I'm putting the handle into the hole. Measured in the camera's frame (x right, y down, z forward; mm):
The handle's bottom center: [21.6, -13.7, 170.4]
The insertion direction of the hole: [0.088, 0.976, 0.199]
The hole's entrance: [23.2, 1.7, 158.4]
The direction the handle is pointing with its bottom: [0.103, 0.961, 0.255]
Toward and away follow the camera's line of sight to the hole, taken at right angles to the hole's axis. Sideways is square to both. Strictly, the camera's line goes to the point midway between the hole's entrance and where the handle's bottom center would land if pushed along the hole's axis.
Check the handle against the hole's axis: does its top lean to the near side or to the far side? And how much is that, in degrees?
Near side, 3°
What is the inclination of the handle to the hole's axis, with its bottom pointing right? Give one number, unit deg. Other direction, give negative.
0
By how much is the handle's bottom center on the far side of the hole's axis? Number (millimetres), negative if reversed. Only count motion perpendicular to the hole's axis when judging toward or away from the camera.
14.6
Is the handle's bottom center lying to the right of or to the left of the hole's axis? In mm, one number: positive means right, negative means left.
-2.3
